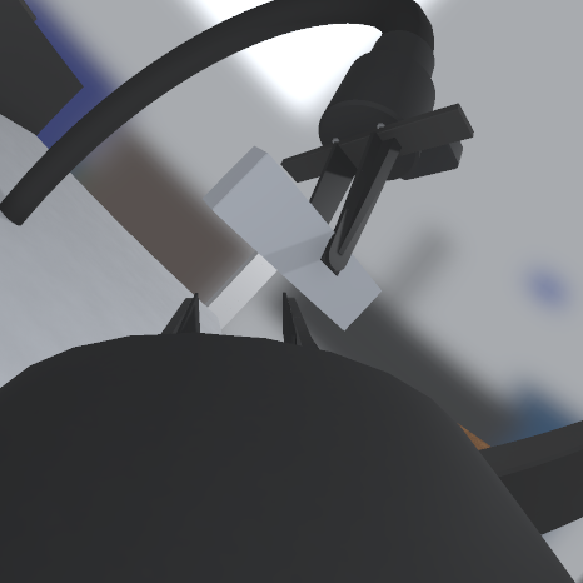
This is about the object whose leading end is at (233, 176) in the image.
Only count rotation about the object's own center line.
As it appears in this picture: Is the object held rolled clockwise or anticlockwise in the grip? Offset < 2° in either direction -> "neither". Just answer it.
Clockwise
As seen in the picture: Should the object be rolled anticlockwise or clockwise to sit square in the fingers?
Anticlockwise
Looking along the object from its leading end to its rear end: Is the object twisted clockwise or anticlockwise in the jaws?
Clockwise
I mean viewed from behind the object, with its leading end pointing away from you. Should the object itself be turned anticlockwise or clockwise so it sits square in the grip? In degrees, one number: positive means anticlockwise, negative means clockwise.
-30
